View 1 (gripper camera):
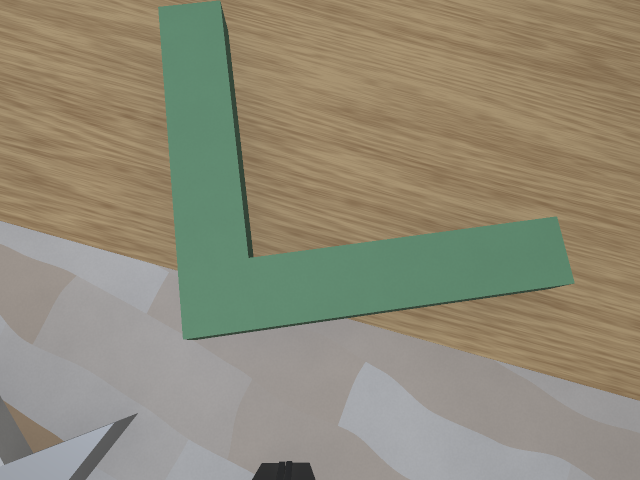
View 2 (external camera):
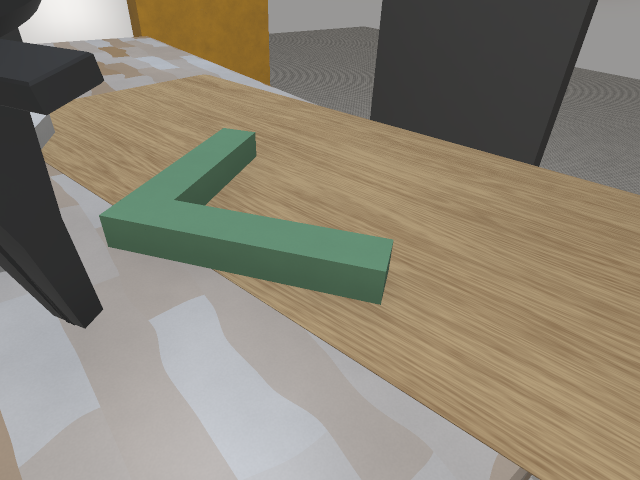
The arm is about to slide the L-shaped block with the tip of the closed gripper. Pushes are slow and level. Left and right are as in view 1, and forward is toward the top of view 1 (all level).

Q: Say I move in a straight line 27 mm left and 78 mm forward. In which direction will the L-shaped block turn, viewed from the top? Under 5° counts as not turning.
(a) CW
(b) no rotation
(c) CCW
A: a
